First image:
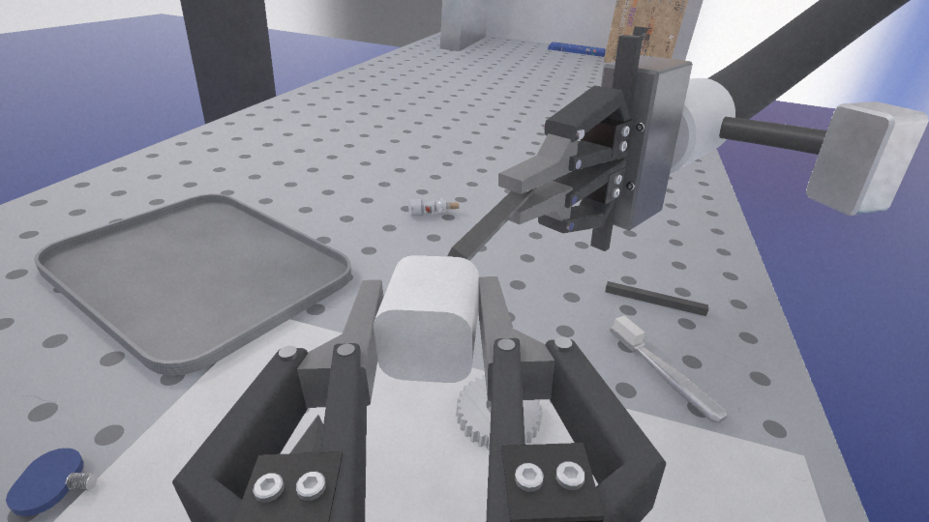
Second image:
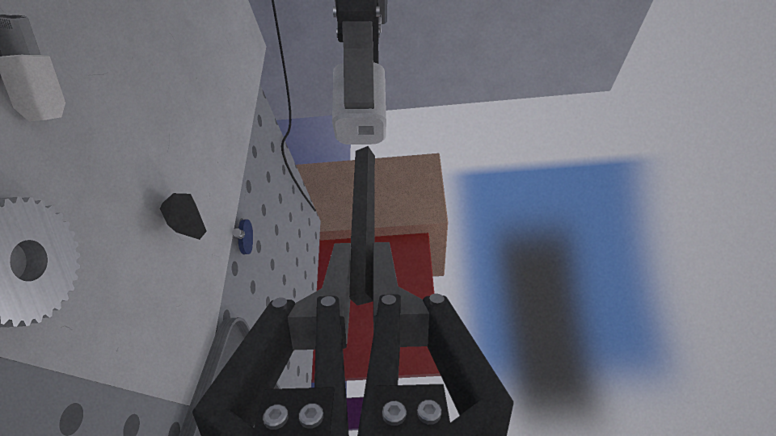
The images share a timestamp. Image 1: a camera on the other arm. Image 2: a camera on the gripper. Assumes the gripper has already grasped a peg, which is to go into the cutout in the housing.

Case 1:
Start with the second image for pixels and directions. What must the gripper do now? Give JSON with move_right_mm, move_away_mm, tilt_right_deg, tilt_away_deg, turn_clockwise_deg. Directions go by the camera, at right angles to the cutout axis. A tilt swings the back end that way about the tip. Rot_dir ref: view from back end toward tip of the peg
{"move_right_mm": 0.4, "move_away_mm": 3.5, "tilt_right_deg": 1, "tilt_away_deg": 21, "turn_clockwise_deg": 26}

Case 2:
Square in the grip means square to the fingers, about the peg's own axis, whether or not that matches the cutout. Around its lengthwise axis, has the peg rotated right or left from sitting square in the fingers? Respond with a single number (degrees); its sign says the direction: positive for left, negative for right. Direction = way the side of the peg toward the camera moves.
+26
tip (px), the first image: (455, 259)
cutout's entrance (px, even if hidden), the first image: (441, 280)
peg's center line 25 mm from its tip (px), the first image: (483, 231)
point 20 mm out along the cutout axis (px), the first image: (448, 251)
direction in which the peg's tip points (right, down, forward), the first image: [-0.44, 0.45, -0.78]
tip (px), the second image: (365, 153)
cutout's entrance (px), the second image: (365, 130)
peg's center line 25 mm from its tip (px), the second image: (364, 189)
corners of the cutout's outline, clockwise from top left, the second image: (357, 126), (373, 126), (373, 134), (358, 134)
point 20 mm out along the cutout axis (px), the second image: (366, 165)
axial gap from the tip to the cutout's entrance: 15.0 mm
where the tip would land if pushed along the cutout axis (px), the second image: (364, 126)
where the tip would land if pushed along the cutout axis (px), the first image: (451, 281)
